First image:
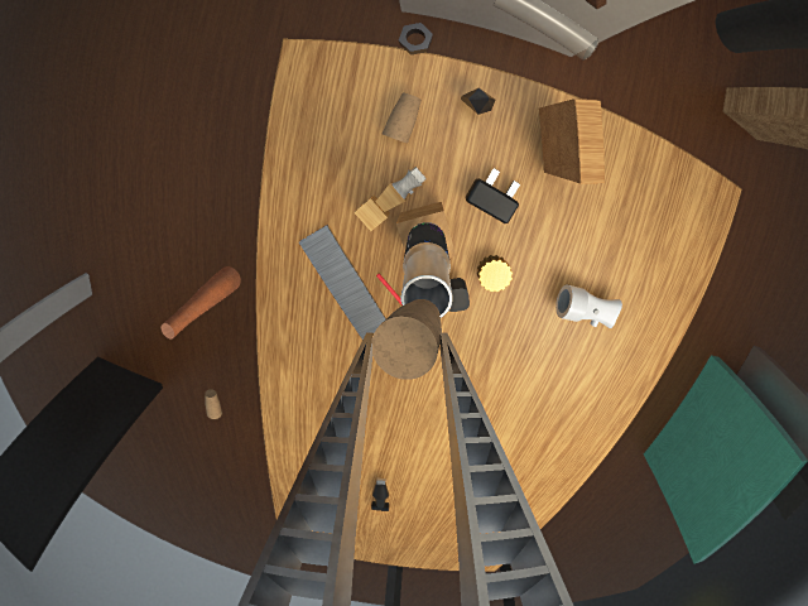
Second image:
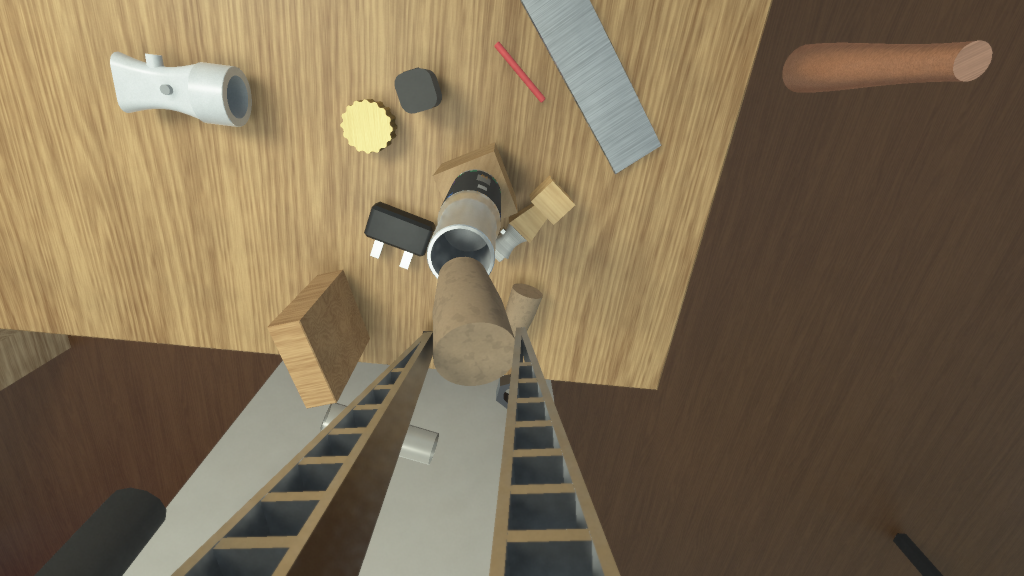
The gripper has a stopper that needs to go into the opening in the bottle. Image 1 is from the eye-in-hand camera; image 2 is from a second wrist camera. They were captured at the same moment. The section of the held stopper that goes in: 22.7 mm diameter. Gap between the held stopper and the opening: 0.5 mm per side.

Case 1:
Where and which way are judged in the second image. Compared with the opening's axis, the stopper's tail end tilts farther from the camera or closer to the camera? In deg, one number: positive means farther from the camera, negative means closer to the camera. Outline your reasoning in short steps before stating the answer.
Tip at (462, 277)
30 mm back along its center line: (471, 331)
If it were straight, that would be at (454, 316)
The difference has a component of 12.9 px farther from the camera
At about 2.96 px/mm, that's 12.9 / 2.96 = 4.4 mm
Its tail end leans asin(4.4 / 30) = 8° that way, so its tip points closer to the camera
=> 8

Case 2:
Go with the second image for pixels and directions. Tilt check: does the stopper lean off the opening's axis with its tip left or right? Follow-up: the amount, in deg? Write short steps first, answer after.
Tip at (462, 277)
30 mm back along its center line: (471, 331)
If it were straight, that would be at (454, 316)
The difference has a component of 20.3 px right
At about 3.36 px/mm, that's 20.3 / 3.36 = 6.0 mm
Its tail end leans asin(6.0 / 30) = 12° that way, so its tip points left
=> 12 deg left
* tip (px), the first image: (421, 317)
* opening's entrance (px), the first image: (426, 299)
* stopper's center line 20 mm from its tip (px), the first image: (414, 330)
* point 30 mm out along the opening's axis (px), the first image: (426, 328)
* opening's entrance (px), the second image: (460, 257)
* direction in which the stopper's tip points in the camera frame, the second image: [-0.18, -0.56, 0.81]
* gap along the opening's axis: 20.0 mm
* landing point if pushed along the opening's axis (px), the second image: (466, 258)
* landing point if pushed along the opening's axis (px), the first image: (422, 298)
